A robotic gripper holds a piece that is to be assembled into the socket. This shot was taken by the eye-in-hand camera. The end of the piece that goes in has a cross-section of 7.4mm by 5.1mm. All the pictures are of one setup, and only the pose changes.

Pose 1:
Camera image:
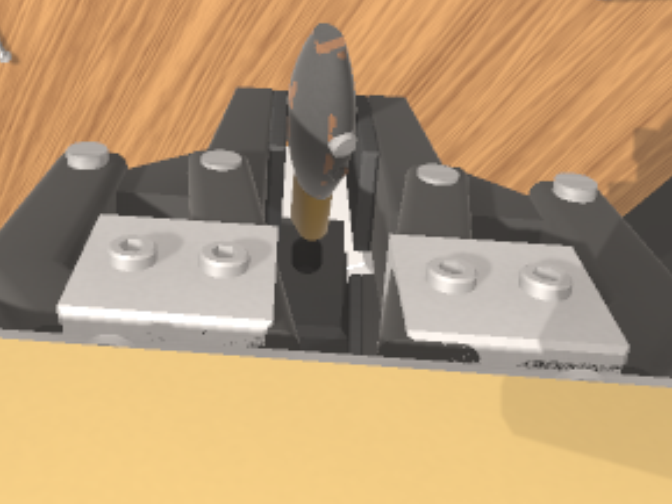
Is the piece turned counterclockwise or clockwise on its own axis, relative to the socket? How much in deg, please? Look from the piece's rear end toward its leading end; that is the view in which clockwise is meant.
28.8 degrees counterclockwise
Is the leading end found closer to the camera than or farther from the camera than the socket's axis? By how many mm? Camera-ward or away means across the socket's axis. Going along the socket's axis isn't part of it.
0.1 mm farther
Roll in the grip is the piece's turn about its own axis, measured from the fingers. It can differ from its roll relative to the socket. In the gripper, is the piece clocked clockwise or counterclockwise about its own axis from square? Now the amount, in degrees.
28.8 degrees counterclockwise
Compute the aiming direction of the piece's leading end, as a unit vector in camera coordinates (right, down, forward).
[-0.01, 0.66, 0.75]
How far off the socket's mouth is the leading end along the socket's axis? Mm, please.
9.7 mm

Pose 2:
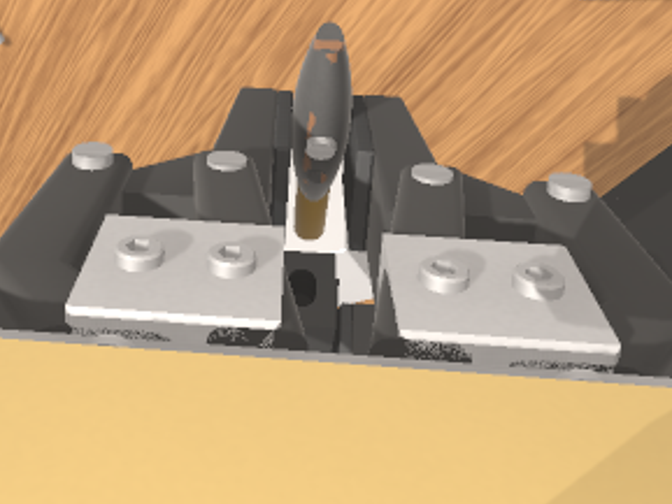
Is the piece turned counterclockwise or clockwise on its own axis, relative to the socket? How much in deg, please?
0.0 degrees
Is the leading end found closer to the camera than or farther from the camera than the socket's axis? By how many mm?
0.0 mm
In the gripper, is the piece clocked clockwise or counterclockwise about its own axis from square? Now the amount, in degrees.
0.0 degrees
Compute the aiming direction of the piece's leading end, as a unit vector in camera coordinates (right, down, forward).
[-0.01, 0.66, 0.75]
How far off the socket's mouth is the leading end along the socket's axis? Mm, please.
22.7 mm

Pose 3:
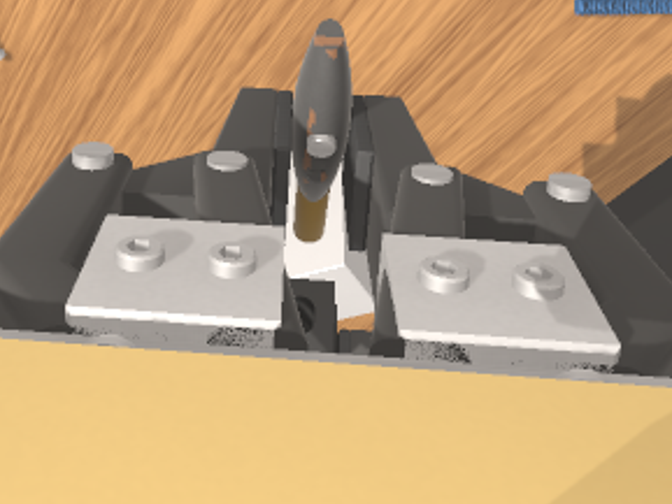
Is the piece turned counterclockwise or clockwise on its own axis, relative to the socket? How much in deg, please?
0.0 degrees
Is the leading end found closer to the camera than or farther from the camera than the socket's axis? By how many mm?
2.1 mm farther
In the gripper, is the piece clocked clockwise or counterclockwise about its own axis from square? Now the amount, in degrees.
0.0 degrees
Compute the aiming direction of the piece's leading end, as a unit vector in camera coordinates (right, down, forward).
[-0.02, 0.68, 0.74]
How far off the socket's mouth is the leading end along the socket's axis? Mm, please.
28.4 mm

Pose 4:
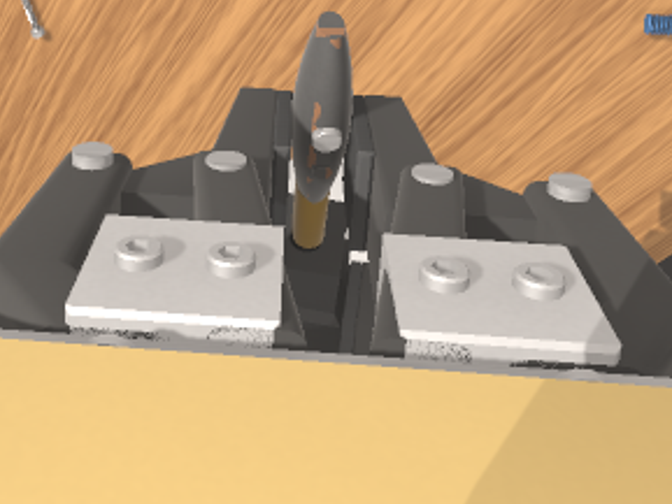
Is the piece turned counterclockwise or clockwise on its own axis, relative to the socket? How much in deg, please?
12.4 degrees counterclockwise
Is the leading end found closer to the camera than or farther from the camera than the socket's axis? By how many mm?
0.0 mm
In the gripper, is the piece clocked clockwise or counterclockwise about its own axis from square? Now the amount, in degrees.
6.2 degrees counterclockwise
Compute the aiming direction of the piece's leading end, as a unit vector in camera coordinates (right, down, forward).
[-0.03, 0.72, 0.69]
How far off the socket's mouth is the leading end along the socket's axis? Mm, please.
0.6 mm

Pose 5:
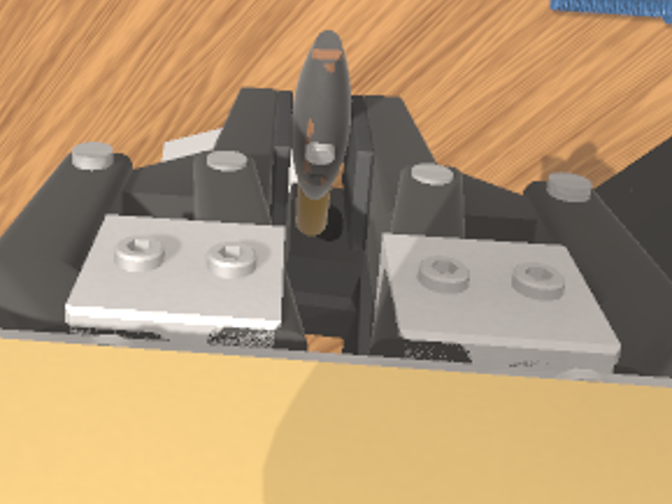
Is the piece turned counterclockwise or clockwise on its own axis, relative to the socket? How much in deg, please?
0.0 degrees
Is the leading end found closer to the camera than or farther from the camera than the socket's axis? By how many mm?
2.2 mm closer
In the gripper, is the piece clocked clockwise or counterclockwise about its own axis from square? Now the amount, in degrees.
0.2 degrees clockwise
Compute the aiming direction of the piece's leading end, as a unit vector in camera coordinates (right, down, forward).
[0.00, 0.62, 0.79]
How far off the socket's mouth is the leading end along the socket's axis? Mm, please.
3.0 mm
